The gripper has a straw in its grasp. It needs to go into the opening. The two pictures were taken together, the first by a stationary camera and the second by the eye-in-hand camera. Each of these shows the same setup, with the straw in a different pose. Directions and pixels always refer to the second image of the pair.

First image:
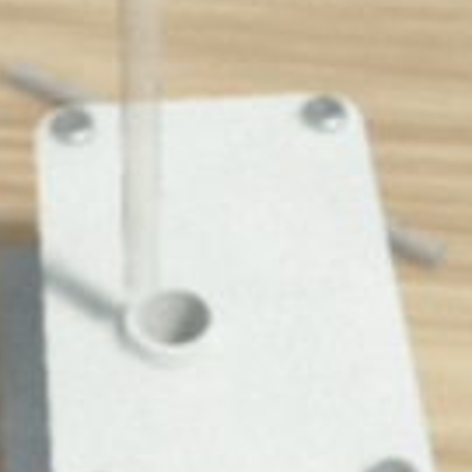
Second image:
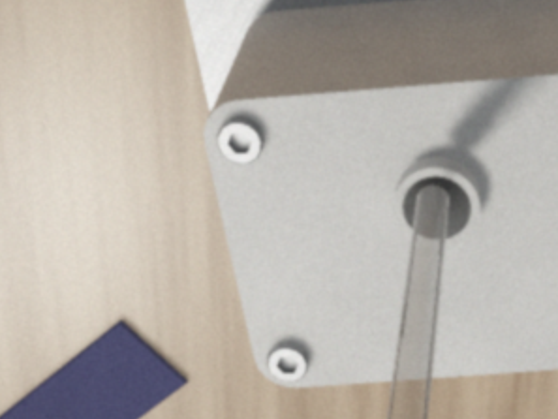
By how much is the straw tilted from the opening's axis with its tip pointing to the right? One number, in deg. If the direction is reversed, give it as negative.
0
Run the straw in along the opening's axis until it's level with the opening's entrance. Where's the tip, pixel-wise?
(435, 181)
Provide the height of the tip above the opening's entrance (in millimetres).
6.4

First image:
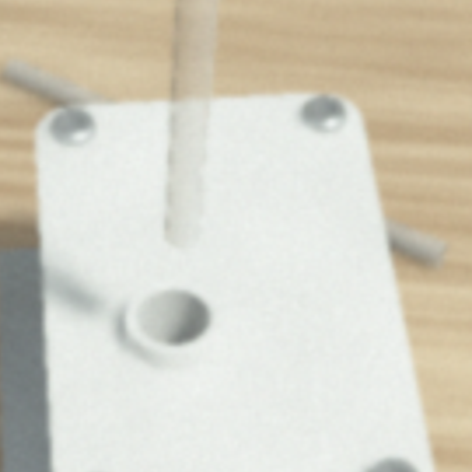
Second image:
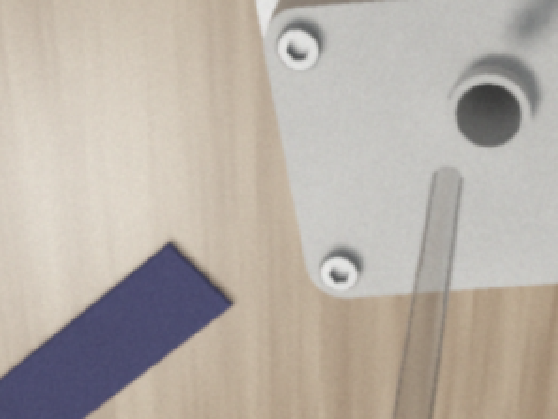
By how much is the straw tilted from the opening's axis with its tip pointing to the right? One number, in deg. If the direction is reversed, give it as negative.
+1
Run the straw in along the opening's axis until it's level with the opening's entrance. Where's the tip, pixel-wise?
(454, 121)
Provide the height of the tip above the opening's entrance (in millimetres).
20.7
